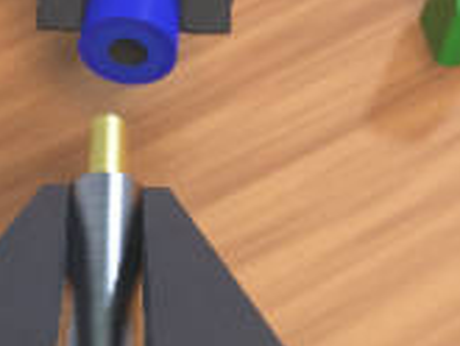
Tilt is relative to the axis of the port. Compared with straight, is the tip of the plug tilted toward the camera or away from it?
The tip is tilted 5° toward the camera.
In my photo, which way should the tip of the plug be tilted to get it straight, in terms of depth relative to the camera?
Away from the camera
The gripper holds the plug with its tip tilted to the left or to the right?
The tip is tilted to the left.
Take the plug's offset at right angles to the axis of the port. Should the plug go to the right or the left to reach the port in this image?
The right
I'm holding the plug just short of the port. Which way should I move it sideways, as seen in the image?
Right.
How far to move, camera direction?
2.4 mm toward the camera.
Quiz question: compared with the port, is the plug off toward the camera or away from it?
Away from it
